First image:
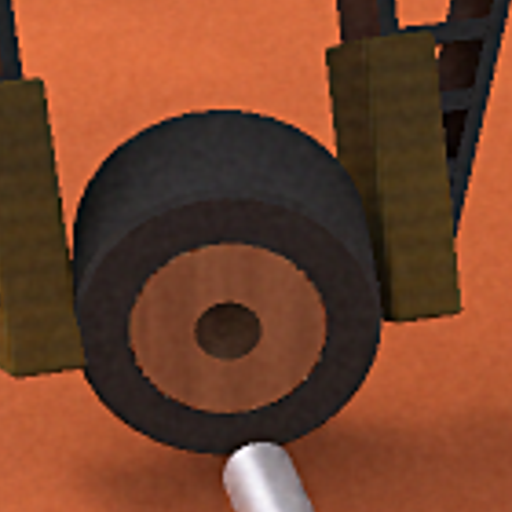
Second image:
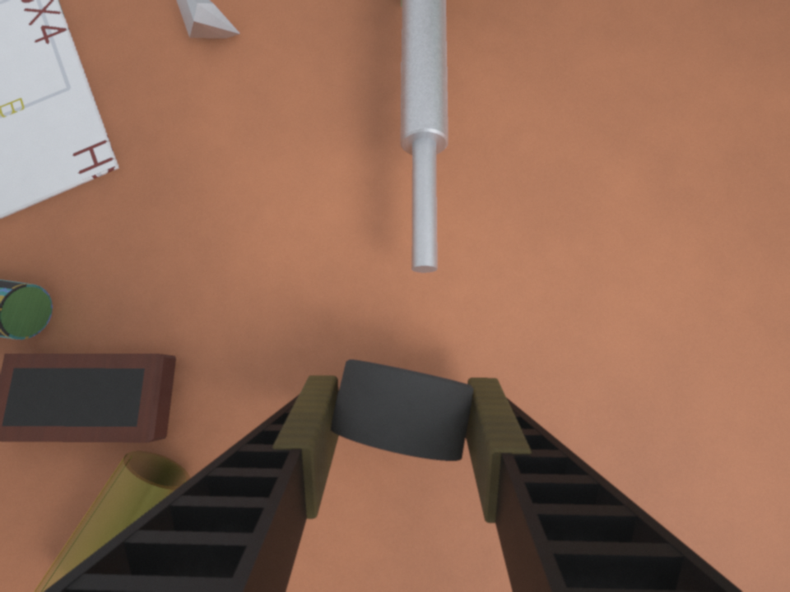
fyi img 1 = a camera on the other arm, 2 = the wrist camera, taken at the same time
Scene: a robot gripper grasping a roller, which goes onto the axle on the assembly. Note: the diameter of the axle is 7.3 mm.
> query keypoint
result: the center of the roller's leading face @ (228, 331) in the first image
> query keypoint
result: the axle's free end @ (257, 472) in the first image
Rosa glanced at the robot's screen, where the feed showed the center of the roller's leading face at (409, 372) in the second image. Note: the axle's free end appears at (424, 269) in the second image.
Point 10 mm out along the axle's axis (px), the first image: (233, 418)
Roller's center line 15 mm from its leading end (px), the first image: (222, 261)
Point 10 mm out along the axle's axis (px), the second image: (424, 303)
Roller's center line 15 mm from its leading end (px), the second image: (398, 429)
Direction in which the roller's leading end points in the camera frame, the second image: [0.21, -0.96, 0.21]
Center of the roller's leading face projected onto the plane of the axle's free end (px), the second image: (410, 270)
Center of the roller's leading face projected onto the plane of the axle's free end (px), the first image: (295, 478)
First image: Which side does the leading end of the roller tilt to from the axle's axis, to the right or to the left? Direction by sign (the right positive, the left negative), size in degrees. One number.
-10.7
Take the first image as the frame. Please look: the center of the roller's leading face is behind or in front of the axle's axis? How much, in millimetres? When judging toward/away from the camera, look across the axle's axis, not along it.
Behind, 3 mm
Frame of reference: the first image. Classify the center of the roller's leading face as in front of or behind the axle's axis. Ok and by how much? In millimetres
Behind, 3 mm
